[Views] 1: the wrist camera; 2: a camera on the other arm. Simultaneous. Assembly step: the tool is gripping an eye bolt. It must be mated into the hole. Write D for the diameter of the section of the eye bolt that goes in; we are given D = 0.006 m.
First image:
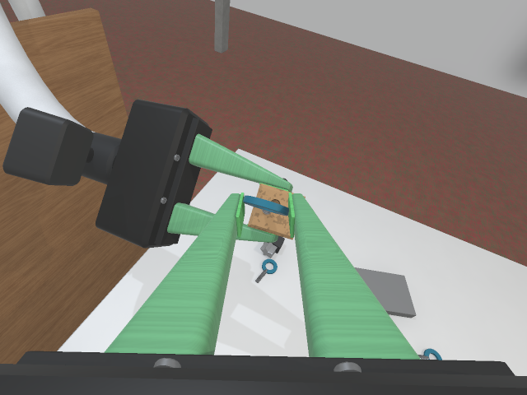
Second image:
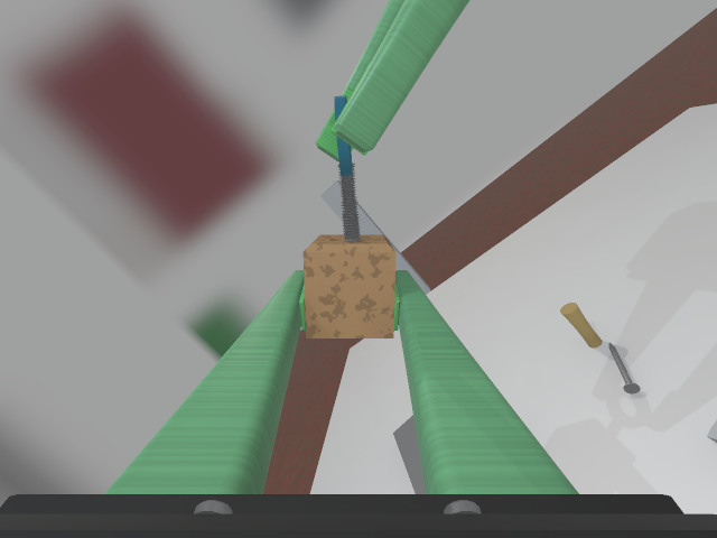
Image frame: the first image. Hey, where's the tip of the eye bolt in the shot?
(267, 209)
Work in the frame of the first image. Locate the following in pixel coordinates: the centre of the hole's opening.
(275, 204)
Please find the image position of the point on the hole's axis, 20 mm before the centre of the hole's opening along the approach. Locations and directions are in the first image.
(275, 204)
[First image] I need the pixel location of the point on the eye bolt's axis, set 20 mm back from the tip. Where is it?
(266, 207)
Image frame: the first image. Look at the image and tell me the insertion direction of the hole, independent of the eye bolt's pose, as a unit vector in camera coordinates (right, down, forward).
[0.03, 0.03, 1.00]
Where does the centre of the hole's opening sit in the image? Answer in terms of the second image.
(338, 239)
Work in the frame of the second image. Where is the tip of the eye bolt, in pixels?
(352, 239)
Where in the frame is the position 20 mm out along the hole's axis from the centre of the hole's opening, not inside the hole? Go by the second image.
(337, 180)
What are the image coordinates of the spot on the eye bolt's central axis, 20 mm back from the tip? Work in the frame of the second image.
(347, 179)
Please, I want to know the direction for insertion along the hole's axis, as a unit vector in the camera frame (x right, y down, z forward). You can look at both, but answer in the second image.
[0.00, 0.98, 0.21]
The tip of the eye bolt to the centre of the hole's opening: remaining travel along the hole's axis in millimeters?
0.4 mm
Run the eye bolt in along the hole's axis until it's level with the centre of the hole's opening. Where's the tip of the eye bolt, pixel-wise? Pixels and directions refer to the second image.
(352, 240)
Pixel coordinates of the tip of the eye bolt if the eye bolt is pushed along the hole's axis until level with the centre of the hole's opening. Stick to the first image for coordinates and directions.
(267, 209)
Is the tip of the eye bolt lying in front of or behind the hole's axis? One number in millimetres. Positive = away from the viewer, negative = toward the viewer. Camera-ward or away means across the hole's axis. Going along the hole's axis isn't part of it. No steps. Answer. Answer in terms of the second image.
-4.0
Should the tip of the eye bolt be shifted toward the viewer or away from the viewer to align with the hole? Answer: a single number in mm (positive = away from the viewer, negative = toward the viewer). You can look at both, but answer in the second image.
4.0
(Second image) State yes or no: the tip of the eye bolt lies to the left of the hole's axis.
no
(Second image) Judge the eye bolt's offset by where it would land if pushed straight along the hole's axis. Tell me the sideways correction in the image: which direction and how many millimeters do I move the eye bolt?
Left, 4.7 mm
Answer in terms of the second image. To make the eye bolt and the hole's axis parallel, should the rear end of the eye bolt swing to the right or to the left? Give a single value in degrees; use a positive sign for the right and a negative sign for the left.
4
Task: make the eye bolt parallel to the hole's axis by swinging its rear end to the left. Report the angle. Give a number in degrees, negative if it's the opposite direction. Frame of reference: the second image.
-4
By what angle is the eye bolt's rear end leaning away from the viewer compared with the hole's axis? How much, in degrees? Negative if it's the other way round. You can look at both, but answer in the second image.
-1
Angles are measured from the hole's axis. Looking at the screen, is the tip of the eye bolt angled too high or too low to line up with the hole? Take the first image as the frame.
Too low
